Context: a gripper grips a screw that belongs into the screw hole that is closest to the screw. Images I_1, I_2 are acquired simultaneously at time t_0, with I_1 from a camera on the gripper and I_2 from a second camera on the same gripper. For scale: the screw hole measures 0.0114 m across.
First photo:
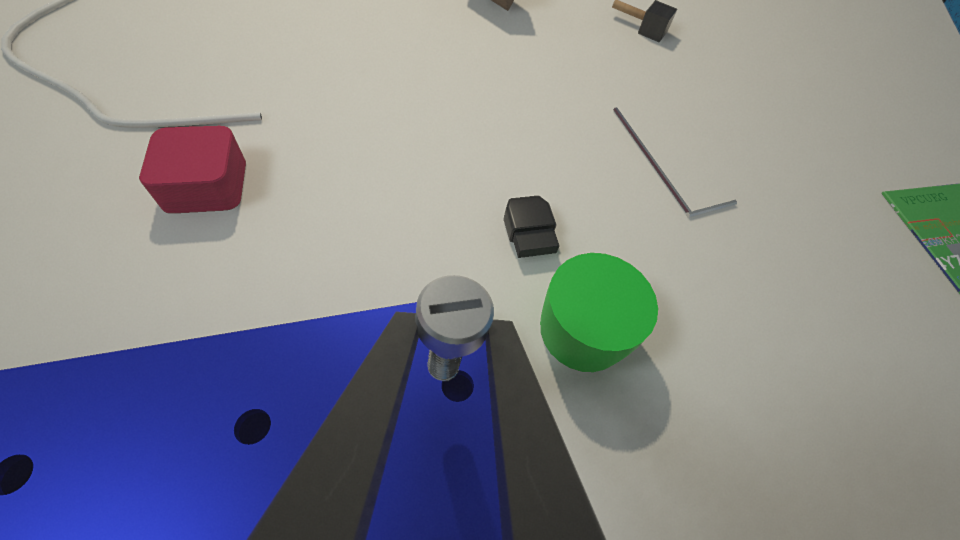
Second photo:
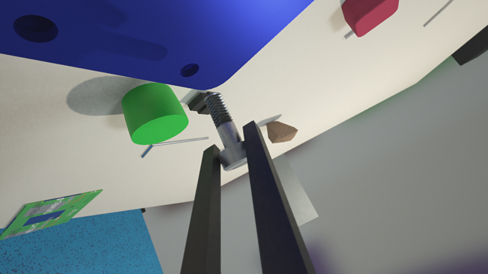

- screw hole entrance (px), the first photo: [457, 385]
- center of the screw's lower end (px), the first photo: [443, 366]
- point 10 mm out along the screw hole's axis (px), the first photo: [458, 376]
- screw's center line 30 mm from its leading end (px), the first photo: [452, 322]
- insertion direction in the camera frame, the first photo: [-0.08, 0.52, 0.85]
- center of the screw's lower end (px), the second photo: [212, 97]
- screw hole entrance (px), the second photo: [189, 70]
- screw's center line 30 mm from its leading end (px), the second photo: [235, 148]
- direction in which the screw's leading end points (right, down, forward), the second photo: [-0.41, -0.89, 0.21]
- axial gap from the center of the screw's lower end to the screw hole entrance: 22.2 mm
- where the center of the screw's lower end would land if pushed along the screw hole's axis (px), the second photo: [195, 64]
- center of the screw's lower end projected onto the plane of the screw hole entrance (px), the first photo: [442, 388]

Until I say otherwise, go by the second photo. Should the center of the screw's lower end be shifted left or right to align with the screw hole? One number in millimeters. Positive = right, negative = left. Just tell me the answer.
-4.7

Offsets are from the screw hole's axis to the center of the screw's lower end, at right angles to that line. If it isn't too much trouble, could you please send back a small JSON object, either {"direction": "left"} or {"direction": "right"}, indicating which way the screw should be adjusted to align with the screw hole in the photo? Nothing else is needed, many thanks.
{"direction": "left"}

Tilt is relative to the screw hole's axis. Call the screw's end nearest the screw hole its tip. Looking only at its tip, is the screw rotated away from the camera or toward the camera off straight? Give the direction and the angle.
Toward the camera, 3.1°

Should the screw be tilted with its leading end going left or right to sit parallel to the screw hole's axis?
left

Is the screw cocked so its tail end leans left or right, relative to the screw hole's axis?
left

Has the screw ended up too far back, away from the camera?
No

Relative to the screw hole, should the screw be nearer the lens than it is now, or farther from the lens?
Farther

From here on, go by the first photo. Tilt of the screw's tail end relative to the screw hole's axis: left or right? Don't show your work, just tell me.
right

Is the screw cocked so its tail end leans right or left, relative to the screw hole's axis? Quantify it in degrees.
right, 3.4°
